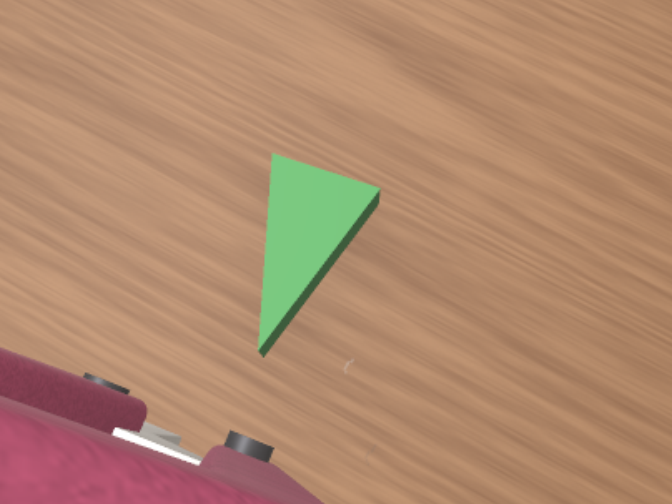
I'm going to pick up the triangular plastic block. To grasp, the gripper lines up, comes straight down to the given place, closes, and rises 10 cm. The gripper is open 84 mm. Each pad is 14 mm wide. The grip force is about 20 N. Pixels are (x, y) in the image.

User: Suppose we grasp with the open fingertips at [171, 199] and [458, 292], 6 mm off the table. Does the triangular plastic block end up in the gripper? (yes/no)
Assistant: yes
